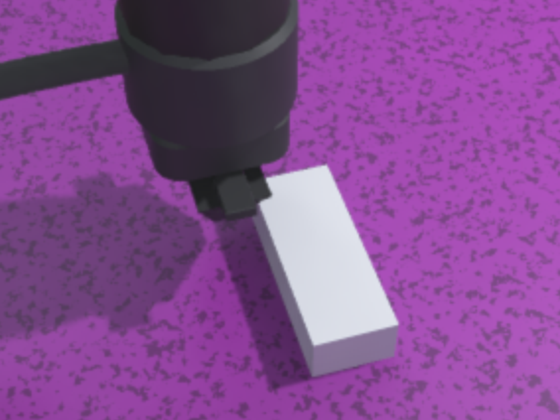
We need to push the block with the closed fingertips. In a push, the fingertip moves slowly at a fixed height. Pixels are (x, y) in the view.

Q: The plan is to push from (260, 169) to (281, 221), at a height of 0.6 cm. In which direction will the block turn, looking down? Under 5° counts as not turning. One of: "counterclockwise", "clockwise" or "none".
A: none
